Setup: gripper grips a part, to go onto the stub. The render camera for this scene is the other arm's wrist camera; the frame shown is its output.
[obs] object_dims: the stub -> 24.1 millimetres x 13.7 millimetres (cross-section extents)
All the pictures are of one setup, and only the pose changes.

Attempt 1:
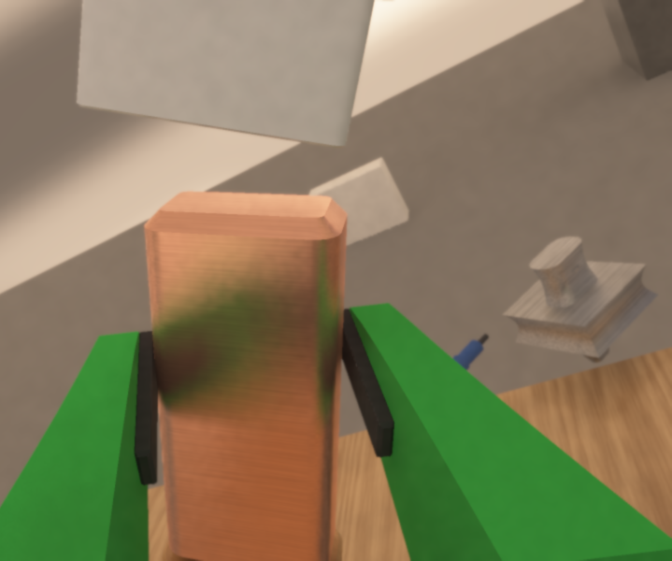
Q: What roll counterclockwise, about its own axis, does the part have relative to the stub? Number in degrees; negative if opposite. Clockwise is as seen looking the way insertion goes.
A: +7

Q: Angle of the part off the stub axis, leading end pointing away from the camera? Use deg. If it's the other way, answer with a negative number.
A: -1

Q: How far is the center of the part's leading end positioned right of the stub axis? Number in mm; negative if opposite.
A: -3

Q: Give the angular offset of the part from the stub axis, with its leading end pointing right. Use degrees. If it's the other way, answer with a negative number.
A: -10
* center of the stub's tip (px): [246, 203]
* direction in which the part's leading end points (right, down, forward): [-0.14, 0.92, 0.36]

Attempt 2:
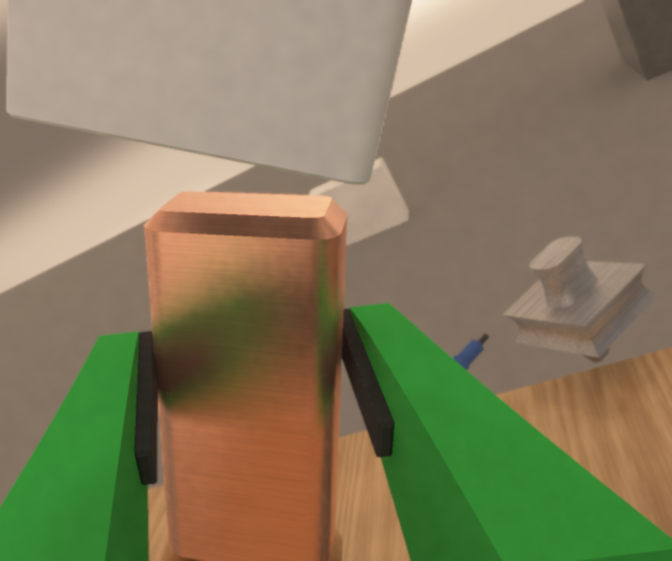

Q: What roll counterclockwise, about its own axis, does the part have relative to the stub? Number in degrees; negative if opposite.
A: 0

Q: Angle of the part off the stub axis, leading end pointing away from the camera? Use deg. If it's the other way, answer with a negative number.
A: +1

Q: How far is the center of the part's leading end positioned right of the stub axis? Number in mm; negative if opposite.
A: -4

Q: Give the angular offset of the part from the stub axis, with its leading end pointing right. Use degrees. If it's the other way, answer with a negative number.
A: -10
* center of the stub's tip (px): [246, 203]
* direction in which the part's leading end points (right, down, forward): [-0.14, 0.91, 0.39]

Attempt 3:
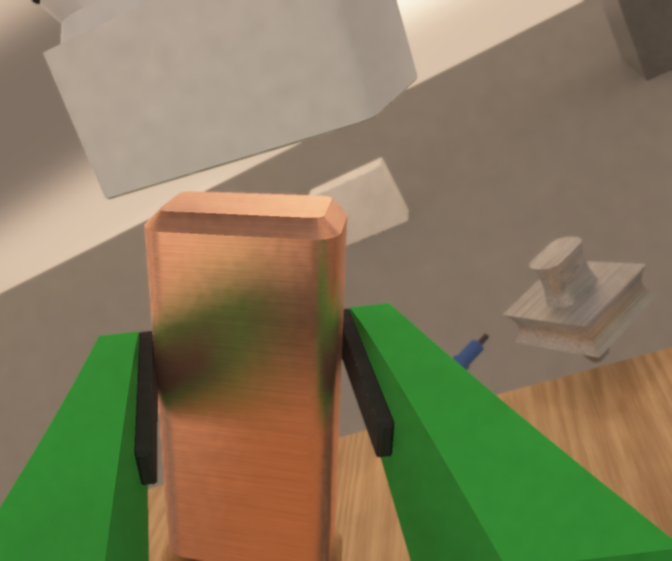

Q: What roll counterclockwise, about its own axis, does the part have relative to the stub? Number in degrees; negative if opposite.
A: -11

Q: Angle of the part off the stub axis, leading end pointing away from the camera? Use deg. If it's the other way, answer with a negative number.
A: -4

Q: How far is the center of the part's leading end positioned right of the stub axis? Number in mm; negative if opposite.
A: +2

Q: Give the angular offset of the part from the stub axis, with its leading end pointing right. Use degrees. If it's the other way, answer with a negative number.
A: +19
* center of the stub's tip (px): [246, 203]
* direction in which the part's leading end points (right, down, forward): [0.35, 0.90, 0.28]

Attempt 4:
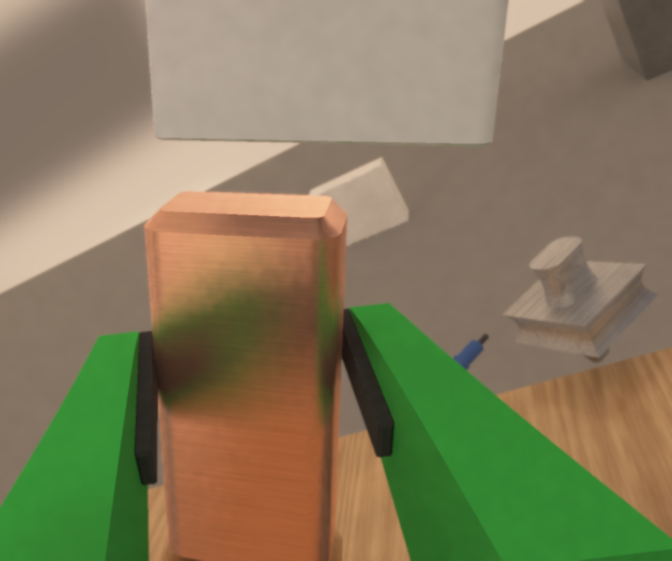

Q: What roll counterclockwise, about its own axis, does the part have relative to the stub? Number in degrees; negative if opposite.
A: -1

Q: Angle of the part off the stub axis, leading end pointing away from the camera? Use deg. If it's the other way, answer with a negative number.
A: 0

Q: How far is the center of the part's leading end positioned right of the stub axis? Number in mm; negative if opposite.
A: +9

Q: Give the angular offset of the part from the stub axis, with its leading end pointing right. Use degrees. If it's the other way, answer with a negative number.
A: 0
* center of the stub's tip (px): [246, 203]
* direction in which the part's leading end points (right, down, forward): [0.03, 0.93, 0.37]

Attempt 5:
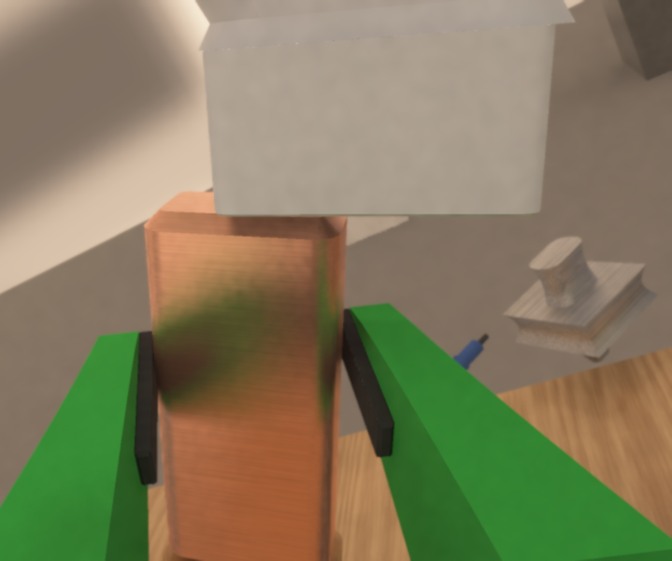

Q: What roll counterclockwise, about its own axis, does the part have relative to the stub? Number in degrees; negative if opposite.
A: -1

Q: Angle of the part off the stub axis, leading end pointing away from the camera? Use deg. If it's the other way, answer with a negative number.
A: -2

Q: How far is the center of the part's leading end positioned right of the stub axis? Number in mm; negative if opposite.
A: +15

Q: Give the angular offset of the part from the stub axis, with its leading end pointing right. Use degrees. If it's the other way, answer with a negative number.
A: +3
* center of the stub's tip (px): [246, 203]
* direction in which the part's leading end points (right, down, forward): [0.07, 0.94, 0.33]

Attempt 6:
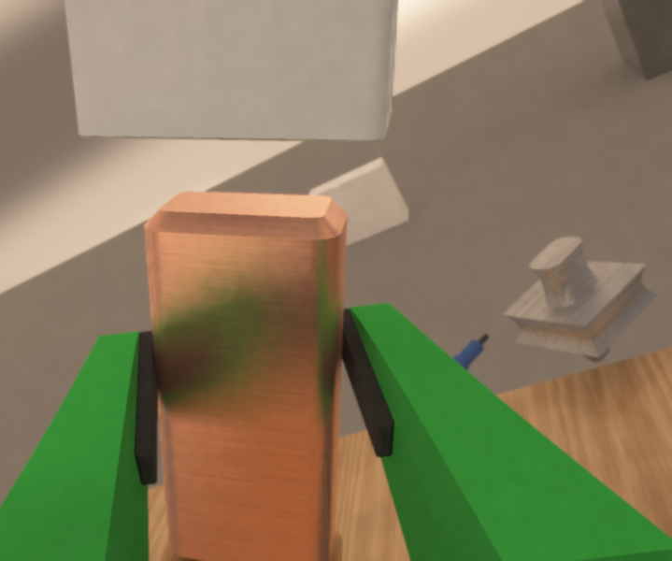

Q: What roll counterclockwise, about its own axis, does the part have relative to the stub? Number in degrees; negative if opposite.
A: 0

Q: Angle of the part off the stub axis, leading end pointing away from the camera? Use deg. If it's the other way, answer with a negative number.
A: 0

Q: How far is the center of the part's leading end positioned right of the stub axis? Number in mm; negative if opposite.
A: 0

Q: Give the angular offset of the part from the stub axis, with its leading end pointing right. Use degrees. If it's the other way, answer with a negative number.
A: 0
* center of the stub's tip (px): [246, 203]
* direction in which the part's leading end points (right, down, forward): [0.03, 0.93, 0.37]

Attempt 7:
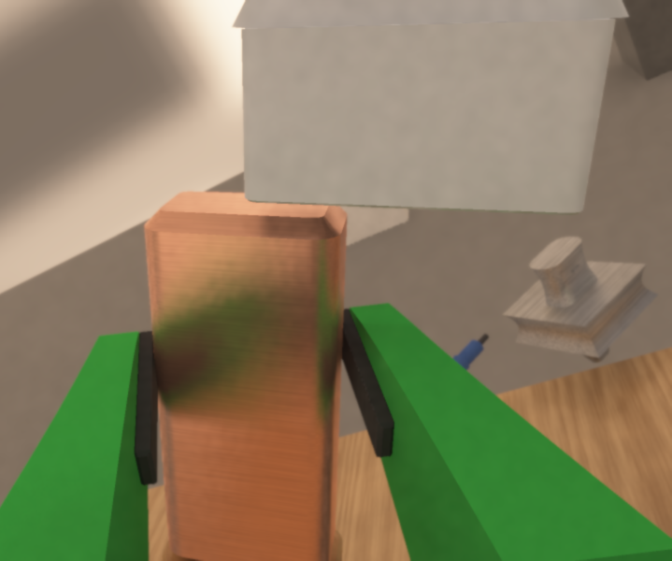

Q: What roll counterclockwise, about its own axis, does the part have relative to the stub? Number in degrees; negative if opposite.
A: 0

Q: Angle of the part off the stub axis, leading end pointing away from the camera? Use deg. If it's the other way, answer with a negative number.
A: 0

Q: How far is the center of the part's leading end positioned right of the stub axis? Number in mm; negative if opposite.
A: +19

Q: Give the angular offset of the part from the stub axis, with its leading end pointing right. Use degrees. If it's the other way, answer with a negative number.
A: 0
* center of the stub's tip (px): [246, 203]
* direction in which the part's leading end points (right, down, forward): [0.03, 0.93, 0.37]

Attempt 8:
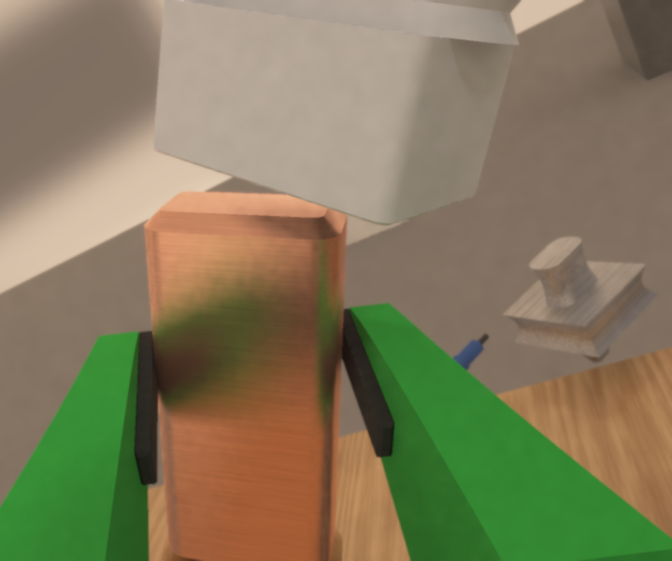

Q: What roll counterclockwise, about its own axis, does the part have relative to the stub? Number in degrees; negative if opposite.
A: -26

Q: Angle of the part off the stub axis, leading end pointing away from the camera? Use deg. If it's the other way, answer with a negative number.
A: +1

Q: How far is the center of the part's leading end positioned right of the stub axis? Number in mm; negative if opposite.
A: +8

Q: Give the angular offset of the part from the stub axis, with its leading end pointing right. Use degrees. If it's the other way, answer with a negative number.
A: -8
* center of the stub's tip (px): [246, 203]
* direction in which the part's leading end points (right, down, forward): [-0.11, 0.91, 0.39]
